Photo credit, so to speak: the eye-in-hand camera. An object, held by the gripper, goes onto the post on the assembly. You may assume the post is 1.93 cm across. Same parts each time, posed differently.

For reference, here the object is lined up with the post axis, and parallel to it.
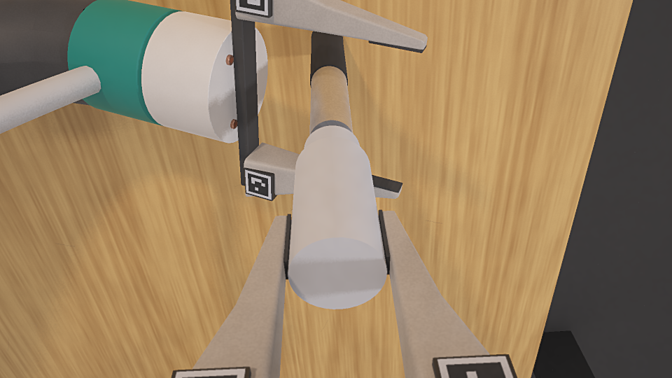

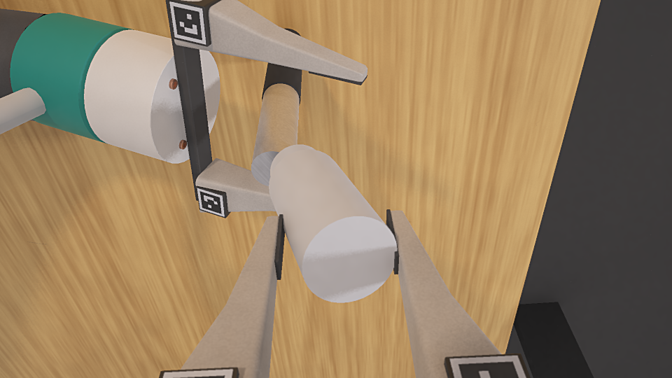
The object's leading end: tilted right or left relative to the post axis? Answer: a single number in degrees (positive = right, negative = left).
-13
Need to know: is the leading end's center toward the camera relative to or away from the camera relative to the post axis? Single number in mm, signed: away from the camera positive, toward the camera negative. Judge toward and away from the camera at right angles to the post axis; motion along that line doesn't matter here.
-3.7
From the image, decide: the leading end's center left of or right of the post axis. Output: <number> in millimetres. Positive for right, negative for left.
10.3
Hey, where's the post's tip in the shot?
(273, 169)

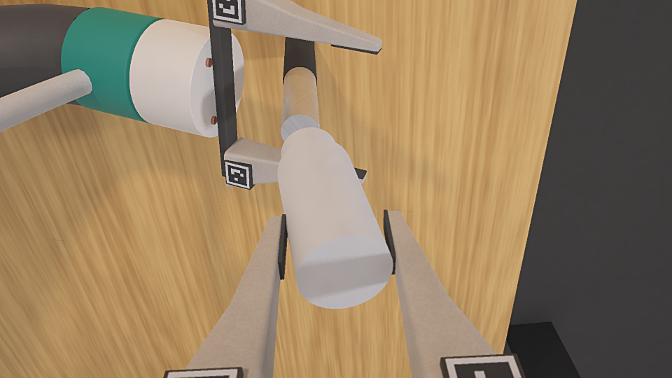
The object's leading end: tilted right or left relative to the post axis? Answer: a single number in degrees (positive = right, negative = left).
-7
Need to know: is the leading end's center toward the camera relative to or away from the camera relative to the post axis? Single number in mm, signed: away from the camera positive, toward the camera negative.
-10.6
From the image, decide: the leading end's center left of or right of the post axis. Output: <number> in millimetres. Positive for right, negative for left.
3.7
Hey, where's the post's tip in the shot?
(300, 132)

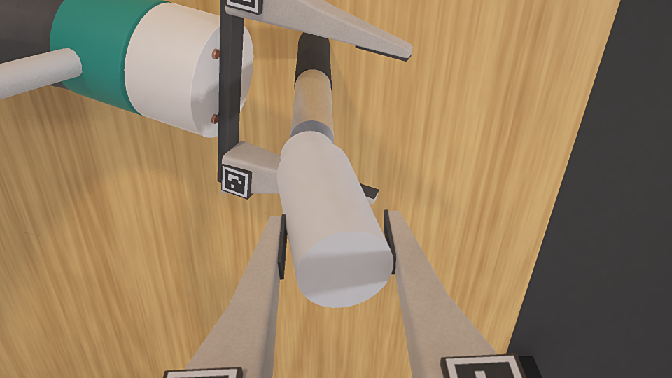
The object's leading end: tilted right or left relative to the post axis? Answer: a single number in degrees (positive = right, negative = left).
-10
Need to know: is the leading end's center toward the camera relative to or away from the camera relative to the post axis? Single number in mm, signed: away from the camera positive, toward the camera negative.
1.9
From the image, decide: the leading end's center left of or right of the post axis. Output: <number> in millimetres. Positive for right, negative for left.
-1.4
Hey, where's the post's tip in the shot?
(311, 140)

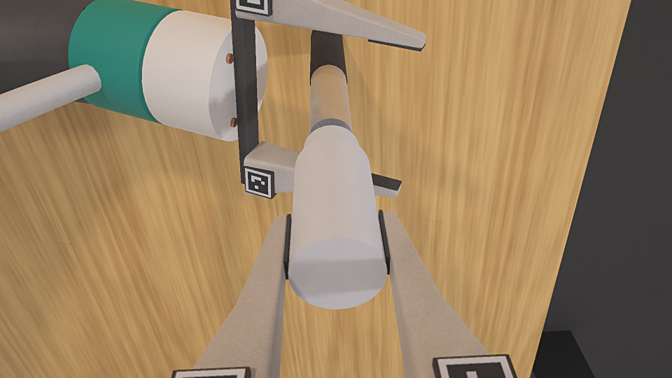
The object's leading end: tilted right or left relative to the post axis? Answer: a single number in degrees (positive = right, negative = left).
0
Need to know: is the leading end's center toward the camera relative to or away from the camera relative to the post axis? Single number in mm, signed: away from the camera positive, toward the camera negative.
0.0
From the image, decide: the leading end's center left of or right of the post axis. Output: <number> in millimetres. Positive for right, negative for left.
0.0
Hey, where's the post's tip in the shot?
(331, 138)

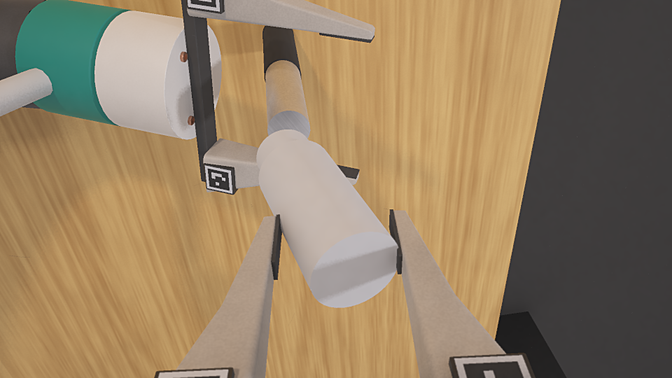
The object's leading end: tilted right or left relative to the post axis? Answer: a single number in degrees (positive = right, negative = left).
-15
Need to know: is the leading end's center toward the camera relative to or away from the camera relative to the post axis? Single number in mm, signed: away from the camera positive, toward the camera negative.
-0.2
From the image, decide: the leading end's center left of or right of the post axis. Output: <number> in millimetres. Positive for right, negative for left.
-3.2
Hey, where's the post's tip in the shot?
(289, 130)
